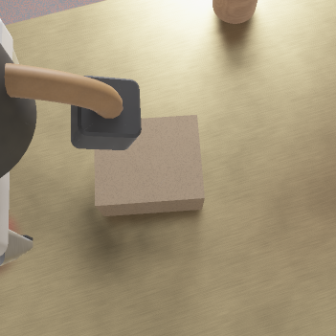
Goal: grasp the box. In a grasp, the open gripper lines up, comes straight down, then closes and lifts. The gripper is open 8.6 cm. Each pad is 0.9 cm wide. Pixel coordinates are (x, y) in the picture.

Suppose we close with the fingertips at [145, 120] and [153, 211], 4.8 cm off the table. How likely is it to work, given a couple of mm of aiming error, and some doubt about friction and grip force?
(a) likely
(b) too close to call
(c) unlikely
b
